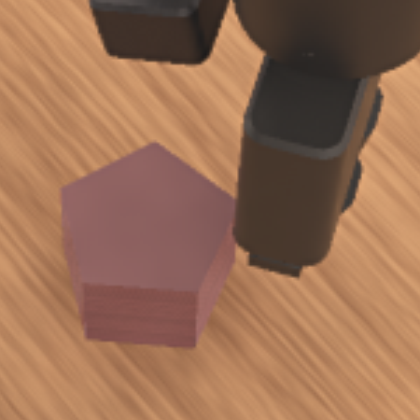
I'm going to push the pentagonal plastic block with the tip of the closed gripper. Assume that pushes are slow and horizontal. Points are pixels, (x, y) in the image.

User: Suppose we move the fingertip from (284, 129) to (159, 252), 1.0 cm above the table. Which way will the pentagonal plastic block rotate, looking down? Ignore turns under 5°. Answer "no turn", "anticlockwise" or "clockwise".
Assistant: no turn
